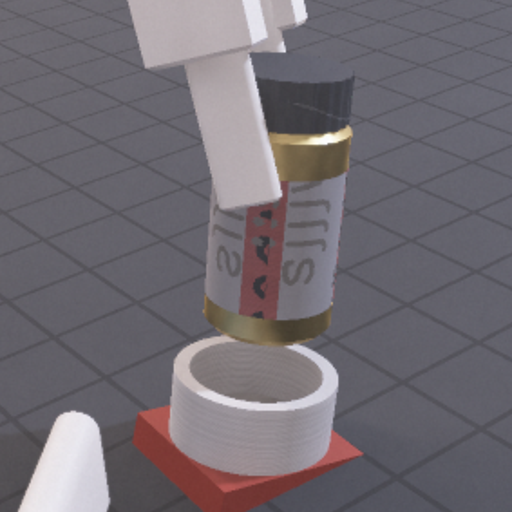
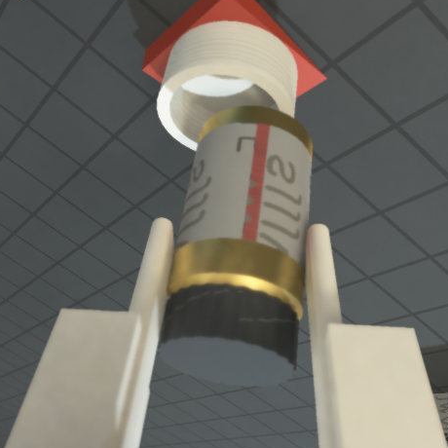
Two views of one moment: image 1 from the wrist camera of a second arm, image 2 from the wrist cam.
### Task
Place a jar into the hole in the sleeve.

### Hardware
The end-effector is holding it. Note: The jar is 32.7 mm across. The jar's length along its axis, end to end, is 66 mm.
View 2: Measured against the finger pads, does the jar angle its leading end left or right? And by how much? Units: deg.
4 deg right
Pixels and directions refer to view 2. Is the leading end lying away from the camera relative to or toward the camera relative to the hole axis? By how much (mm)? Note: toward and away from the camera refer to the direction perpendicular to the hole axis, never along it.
1.7 mm toward
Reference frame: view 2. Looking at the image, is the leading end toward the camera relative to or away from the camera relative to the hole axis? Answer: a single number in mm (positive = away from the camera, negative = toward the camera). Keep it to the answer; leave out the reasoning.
-1.7
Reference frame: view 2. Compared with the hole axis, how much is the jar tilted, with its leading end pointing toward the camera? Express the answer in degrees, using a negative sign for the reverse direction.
-1
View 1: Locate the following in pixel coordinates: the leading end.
(266, 322)
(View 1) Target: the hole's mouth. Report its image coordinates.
(256, 370)
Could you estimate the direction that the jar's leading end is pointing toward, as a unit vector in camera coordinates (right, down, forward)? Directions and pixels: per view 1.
[-0.09, 0.90, 0.43]
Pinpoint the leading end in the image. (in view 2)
(255, 140)
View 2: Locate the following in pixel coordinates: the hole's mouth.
(224, 116)
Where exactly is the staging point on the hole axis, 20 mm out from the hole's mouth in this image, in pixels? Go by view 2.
(214, 168)
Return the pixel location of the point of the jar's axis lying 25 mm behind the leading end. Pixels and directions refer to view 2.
(246, 211)
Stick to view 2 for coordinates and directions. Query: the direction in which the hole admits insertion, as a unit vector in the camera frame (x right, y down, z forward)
[0.16, -0.82, 0.55]
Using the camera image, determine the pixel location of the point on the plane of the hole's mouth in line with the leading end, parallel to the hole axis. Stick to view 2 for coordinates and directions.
(258, 117)
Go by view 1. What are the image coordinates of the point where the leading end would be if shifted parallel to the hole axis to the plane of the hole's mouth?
(263, 353)
